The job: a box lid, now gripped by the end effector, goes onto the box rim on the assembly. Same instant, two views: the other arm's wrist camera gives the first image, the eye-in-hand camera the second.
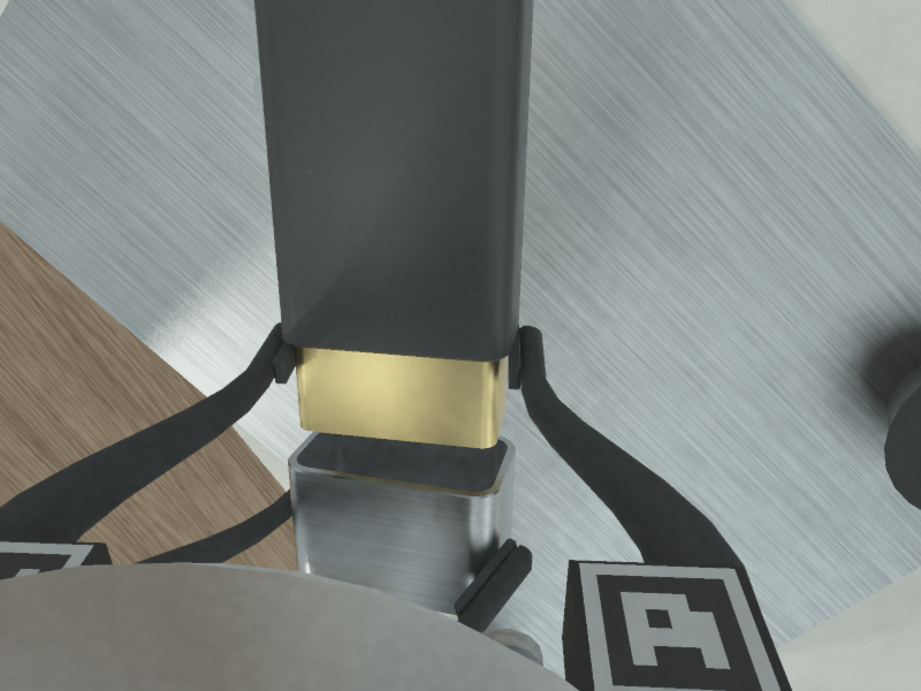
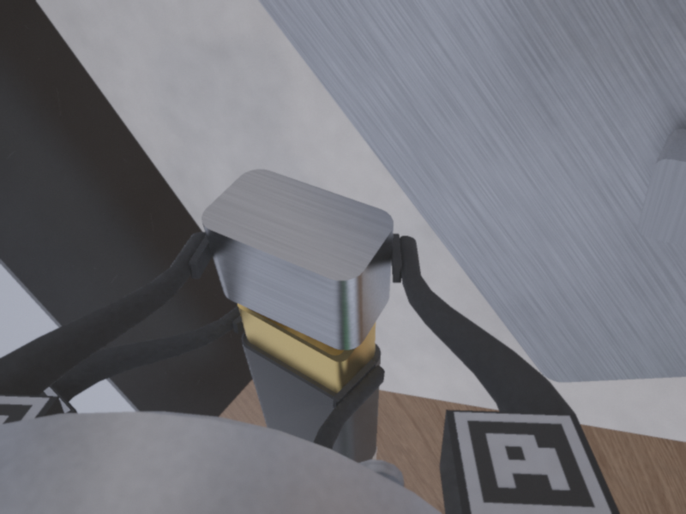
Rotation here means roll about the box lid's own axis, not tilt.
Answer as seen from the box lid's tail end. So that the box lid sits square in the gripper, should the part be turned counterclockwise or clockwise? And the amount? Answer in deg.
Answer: Counterclockwise, 26 degrees
